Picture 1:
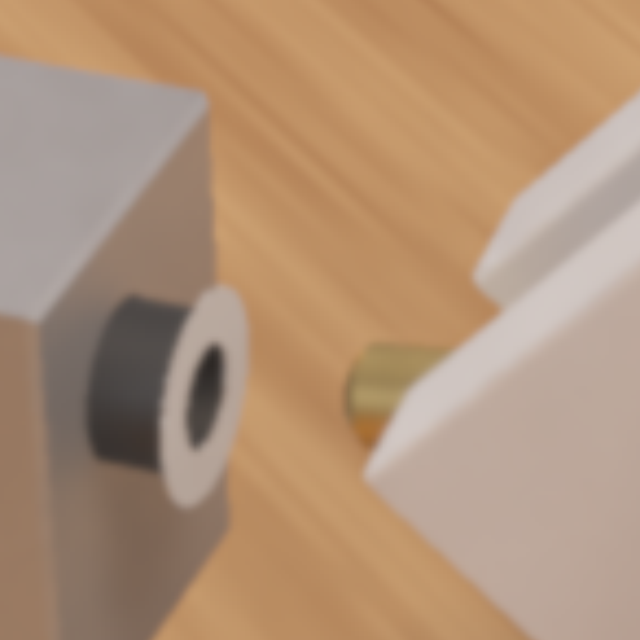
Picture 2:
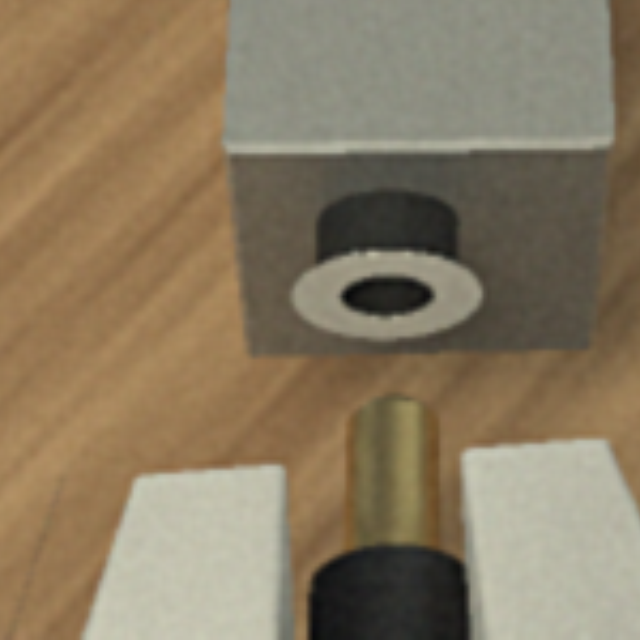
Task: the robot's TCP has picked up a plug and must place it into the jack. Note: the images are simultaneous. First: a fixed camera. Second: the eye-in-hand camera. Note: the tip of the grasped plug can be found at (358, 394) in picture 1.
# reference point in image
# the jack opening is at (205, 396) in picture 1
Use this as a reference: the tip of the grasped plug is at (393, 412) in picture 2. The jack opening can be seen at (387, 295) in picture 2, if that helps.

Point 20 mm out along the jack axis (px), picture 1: (573, 470)
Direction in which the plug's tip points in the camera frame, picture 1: [-0.88, -0.02, 0.47]
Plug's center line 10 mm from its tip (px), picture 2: (392, 569)
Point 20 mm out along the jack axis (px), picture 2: (384, 619)
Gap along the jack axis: 8.4 mm
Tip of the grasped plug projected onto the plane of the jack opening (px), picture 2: (394, 282)
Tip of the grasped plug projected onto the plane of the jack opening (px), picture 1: (207, 363)

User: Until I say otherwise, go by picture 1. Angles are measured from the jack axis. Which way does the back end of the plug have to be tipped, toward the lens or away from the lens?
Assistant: Away from the lens

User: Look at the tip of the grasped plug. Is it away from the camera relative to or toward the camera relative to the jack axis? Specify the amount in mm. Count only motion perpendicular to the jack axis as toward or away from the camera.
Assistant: 0.7 mm toward

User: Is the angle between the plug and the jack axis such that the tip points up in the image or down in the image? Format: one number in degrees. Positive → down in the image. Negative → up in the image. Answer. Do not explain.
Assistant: +6

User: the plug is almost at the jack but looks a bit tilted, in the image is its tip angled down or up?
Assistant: its tip is angled down.

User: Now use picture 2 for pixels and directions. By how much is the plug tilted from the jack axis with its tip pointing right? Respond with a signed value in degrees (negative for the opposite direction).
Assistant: 0
